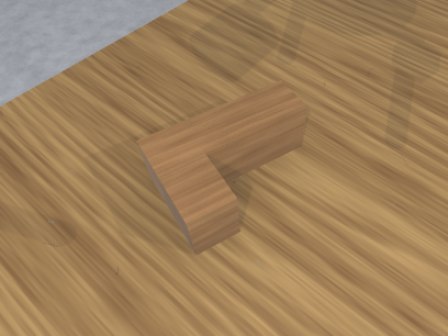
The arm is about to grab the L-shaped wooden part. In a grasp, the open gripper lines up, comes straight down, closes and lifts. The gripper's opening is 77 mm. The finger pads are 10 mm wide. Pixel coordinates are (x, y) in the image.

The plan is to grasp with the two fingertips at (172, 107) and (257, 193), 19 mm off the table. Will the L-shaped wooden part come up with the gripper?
Yes.
